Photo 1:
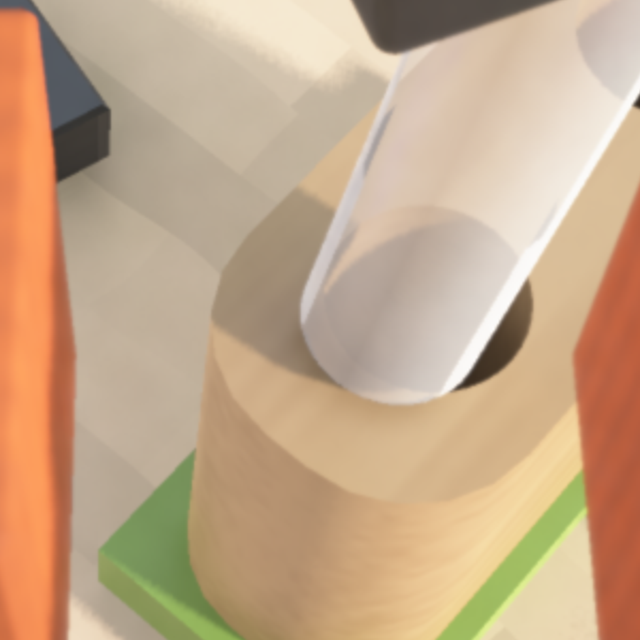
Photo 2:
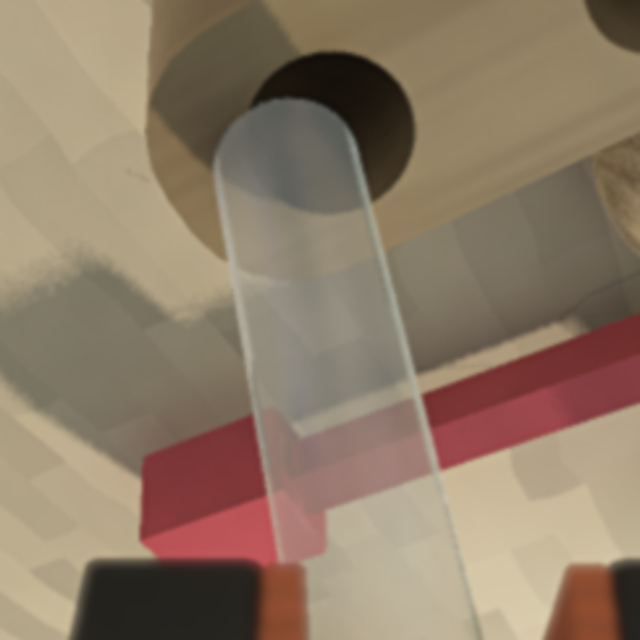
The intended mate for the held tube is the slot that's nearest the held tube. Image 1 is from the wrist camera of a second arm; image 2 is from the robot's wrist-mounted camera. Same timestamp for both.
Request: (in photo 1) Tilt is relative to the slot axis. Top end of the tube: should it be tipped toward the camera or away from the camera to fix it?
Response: toward
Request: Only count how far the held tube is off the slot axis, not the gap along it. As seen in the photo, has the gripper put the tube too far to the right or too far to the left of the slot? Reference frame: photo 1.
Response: It has put it too far to the left.
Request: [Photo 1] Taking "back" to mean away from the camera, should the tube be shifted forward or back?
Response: back
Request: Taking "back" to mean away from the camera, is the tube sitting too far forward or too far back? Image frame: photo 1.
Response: too far forward
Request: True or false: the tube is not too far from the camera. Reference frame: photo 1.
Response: True
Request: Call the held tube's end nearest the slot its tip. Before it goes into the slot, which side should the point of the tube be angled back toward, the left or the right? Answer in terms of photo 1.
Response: It should be angled back toward the right.
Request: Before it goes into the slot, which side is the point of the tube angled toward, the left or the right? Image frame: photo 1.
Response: It's angled toward the left.
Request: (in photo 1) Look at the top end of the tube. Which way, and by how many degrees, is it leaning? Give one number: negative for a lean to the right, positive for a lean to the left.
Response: -5°
